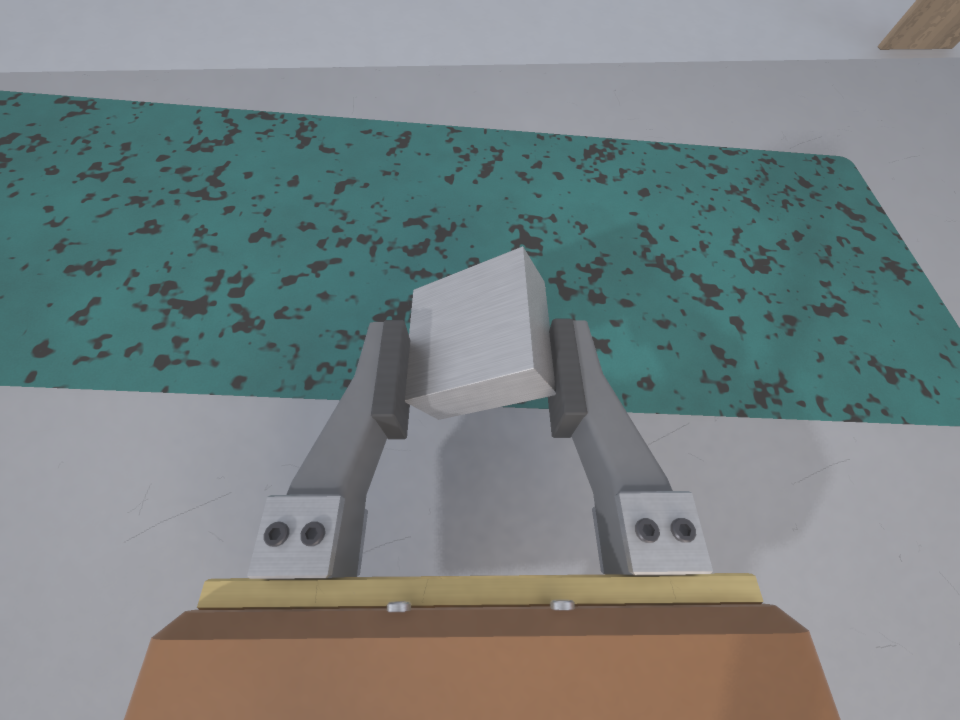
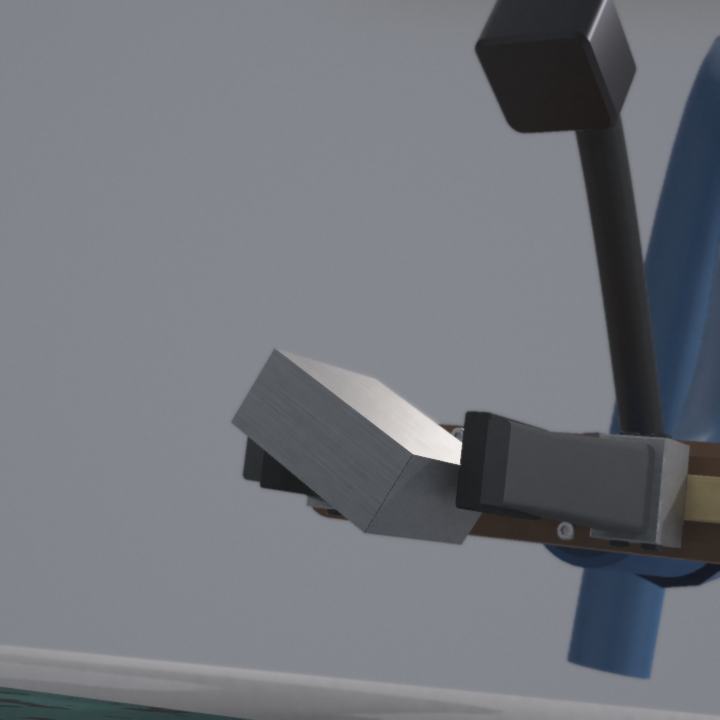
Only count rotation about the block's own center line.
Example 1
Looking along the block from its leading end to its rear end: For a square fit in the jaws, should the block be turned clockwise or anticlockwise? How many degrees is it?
29 deg anticlockwise
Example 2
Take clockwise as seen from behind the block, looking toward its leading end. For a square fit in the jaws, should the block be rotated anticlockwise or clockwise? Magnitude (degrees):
29 deg clockwise
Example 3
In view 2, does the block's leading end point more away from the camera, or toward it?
toward
